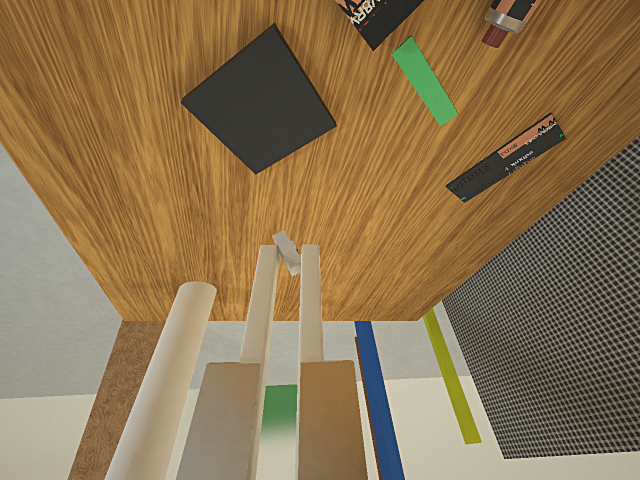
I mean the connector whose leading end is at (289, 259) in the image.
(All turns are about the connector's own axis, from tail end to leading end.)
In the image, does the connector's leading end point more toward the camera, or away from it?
Away

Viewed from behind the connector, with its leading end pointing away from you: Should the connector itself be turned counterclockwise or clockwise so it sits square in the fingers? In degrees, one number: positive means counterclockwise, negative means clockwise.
-29

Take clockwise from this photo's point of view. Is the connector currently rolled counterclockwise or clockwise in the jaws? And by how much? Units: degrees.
Counterclockwise, 29°
